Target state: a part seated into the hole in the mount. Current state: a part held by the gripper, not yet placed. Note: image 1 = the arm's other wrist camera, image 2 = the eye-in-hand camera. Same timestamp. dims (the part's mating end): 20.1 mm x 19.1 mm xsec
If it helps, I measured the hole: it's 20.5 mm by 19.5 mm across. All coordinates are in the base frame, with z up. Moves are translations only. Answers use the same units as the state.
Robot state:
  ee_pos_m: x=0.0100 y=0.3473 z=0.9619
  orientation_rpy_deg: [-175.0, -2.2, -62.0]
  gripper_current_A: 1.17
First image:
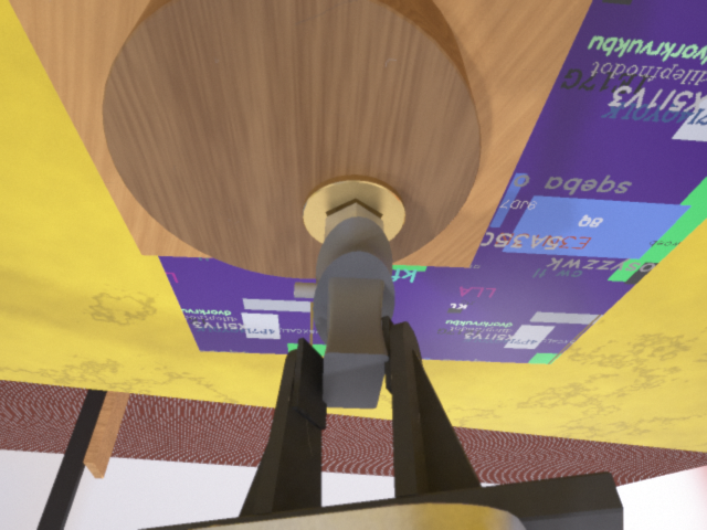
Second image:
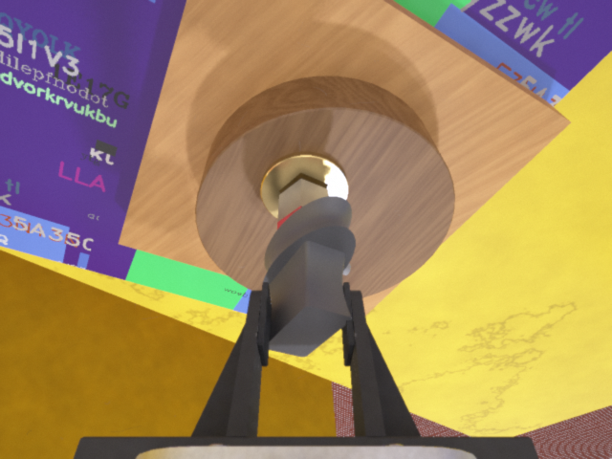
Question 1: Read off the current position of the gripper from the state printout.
x=0.0100 y=0.3473 z=0.9619
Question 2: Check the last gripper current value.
1.17 A
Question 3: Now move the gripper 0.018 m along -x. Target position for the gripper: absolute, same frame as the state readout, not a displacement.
x=-0.0080 y=0.3473 z=0.9619
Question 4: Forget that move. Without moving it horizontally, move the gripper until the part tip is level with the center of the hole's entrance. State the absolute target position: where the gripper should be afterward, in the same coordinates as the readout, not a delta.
x=0.0100 y=0.3473 z=0.9596
